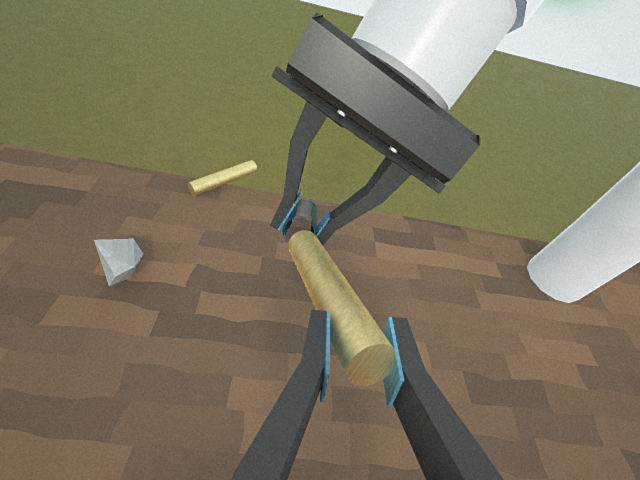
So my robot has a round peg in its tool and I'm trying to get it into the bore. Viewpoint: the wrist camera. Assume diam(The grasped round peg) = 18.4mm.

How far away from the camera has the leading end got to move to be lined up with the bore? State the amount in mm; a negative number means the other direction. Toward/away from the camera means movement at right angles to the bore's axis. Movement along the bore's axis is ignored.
-2.8
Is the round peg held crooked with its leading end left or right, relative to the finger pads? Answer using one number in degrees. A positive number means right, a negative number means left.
-18
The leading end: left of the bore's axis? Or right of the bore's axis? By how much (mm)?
4.1 mm right
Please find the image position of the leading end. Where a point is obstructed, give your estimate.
(303, 244)
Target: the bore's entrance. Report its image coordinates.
(299, 232)
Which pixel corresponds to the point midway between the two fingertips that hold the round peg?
(355, 329)
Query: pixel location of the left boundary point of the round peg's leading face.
(288, 243)
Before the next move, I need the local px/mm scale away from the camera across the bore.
1.5
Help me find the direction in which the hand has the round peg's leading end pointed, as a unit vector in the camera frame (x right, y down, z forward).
[-0.29, -0.41, 0.87]
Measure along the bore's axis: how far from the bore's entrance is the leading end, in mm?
11.2 mm
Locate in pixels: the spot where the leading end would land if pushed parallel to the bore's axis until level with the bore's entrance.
(304, 237)
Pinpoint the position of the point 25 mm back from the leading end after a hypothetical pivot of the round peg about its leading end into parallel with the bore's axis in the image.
(299, 263)
